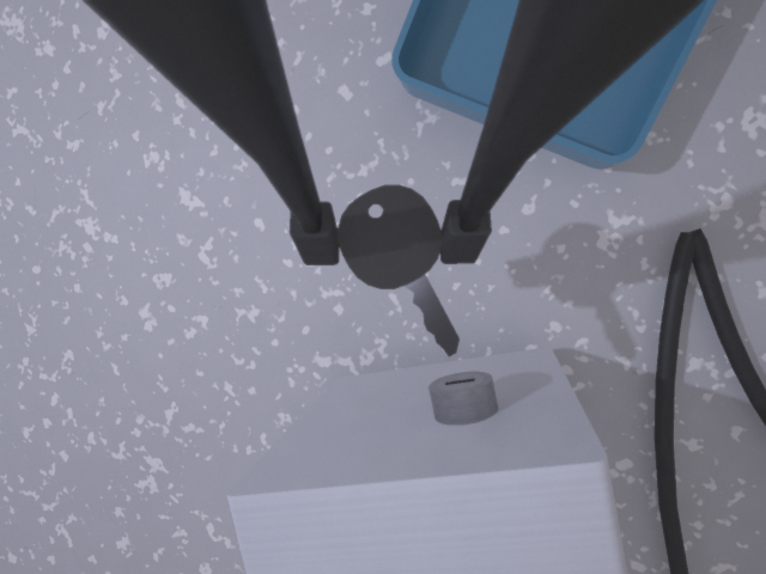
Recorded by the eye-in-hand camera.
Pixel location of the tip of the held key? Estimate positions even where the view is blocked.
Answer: x=452, y=354
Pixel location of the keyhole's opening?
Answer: x=460, y=381
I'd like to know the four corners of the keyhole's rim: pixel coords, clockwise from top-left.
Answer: x=445, y=382, x=474, y=378, x=474, y=381, x=445, y=385
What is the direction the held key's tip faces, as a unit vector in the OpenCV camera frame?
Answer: [0.47, 0.88, 0.03]
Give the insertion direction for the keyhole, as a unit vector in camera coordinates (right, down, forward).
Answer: [0.20, 0.98, 0.08]
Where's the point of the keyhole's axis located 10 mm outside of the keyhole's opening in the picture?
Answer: x=453, y=348
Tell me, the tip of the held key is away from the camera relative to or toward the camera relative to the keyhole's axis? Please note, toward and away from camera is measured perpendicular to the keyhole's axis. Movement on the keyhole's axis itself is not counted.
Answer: toward
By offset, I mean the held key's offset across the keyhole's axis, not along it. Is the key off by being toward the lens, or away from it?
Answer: Toward the lens, 3.8 mm.
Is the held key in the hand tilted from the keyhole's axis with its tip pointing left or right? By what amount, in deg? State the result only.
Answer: right, 17 deg
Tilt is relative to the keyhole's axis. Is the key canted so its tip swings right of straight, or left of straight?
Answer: Right
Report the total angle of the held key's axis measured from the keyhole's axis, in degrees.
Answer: 17 deg
